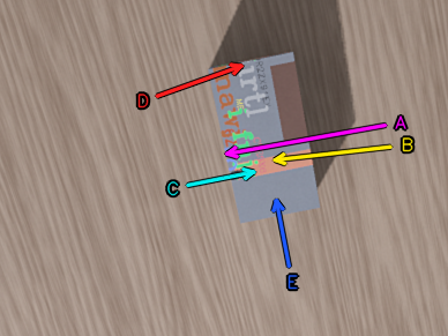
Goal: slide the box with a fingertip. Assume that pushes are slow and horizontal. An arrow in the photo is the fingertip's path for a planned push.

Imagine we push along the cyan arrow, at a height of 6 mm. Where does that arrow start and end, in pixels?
From (187, 185) to (253, 172)

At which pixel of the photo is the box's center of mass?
(264, 136)

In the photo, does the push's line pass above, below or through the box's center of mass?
Below it

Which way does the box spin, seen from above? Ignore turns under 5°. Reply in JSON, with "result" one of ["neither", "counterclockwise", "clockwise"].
{"result": "counterclockwise"}
